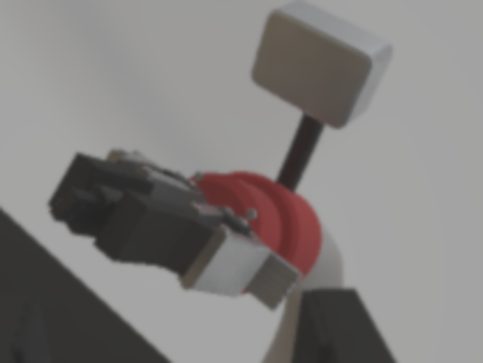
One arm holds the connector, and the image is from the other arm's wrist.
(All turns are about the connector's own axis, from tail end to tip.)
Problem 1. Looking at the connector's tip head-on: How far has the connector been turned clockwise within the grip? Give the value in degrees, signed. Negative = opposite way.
+17

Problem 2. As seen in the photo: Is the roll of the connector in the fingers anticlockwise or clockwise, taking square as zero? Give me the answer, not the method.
clockwise

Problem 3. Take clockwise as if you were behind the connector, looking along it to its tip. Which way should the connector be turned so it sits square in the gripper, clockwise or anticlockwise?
clockwise
